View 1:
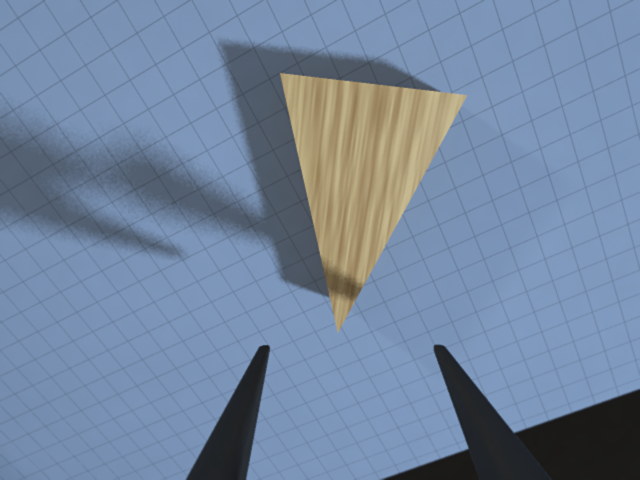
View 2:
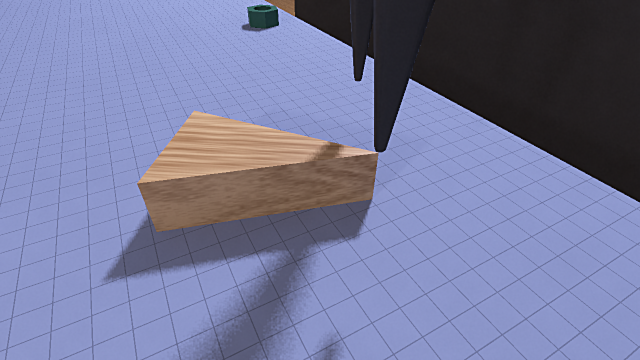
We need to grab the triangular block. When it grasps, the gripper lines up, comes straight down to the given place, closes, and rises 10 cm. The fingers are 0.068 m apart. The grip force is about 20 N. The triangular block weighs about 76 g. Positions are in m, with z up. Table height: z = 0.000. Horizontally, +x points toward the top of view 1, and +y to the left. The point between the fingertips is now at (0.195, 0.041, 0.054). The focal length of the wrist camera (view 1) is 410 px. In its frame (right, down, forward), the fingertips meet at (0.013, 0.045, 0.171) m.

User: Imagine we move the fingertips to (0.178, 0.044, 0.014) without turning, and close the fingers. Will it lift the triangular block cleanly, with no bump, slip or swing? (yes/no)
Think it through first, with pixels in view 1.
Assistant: Open fingertips: (276, 328) and (406, 328)
Their height above the table: 0.014 m
Way in: clear.
Between the pads: nothing. They close 0.007 m to the side of it.
Answer: no

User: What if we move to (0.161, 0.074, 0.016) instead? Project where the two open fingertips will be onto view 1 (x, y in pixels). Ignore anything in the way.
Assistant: (219, 358) and (347, 358)

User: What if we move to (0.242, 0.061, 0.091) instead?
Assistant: (179, 286) and (411, 284)

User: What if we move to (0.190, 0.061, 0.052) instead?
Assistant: (224, 352) and (383, 352)

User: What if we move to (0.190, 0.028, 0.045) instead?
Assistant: (302, 344) and (457, 344)

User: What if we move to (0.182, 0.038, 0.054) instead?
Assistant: (279, 374) and (438, 373)

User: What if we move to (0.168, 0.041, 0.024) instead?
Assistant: (279, 356) and (413, 356)
